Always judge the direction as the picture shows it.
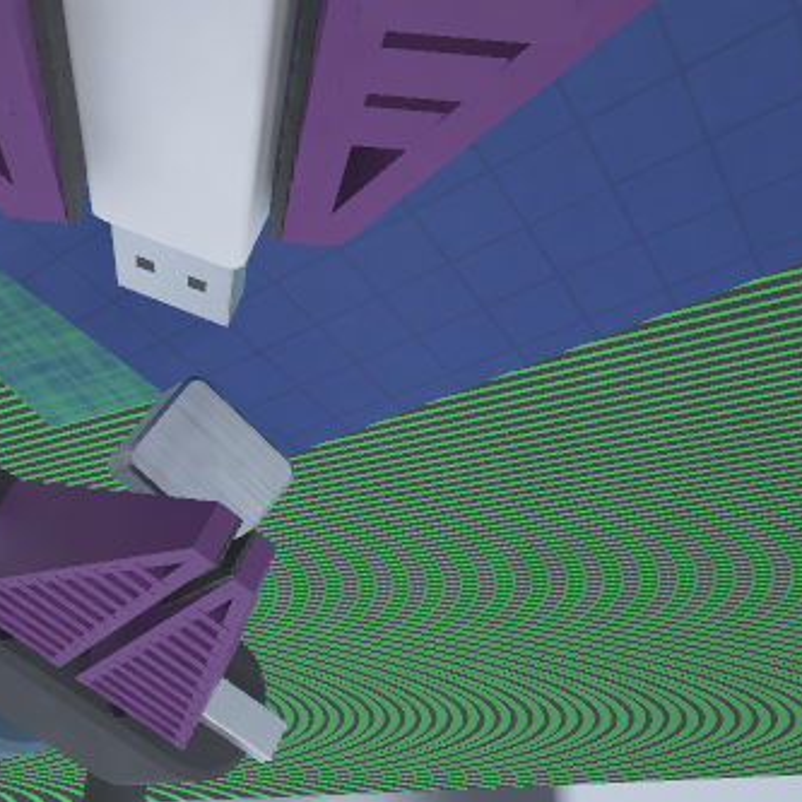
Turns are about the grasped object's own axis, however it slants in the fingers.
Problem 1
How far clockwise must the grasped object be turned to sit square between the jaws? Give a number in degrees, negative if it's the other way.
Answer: -18

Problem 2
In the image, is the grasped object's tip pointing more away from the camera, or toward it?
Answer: away
